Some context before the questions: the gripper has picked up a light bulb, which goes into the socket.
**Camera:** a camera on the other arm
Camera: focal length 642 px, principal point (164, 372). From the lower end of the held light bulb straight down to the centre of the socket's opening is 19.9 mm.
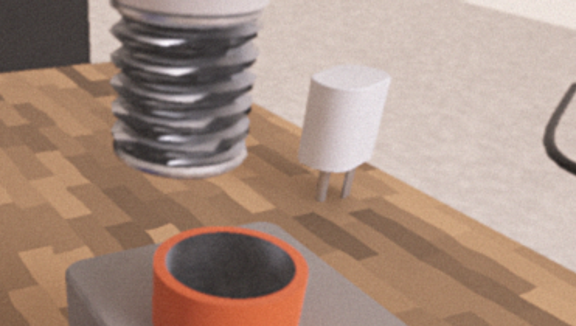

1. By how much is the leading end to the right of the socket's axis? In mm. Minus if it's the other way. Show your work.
Leading end at (178, 153), socket at (230, 262)
Gap along the axis ≈ 19.9 mm
Pushed straight in, it lands at (174, 246)
Its miss has a component of 57.4 px to the left
Scale that way ≈ 4.87 px/mm
Offset = 57.4 / 4.87 = 11.8 mm
Final answer: -11.8
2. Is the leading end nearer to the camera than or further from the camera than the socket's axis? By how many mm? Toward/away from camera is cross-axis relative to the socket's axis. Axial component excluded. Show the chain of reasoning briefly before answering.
Leading end at (178, 153), socket at (230, 262)
Gap along the axis ≈ 19.9 mm
Pushed straight in, it lands at (174, 246)
Its miss has a component of 12.1 px further from the camera
Scale that way ≈ 2.45 px/mm
Offset = 12.1 / 2.45 = 4.9 mm
Final answer: further, 4.9 mm
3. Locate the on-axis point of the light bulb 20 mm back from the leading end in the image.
(185, 36)
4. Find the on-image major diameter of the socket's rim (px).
131 px
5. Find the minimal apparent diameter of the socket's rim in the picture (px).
67 px
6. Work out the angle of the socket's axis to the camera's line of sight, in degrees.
60°
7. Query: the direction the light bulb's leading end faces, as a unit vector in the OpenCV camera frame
[-0.04, 0.76, 0.65]
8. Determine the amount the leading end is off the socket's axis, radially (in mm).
12.8 mm
